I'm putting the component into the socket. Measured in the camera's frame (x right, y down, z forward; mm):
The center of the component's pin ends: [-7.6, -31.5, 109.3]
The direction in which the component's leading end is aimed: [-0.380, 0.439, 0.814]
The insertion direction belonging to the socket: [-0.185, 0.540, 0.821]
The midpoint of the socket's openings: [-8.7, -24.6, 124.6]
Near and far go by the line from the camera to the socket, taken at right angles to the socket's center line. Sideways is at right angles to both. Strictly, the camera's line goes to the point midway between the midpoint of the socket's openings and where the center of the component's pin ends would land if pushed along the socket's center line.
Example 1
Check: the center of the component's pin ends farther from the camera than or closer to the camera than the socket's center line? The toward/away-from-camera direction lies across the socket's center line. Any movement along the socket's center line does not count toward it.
Closer

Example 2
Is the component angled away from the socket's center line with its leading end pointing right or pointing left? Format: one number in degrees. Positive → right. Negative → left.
-12.1

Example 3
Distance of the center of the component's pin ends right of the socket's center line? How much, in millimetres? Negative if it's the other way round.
-1.8

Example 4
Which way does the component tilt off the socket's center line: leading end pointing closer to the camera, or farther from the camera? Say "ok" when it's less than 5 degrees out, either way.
ok
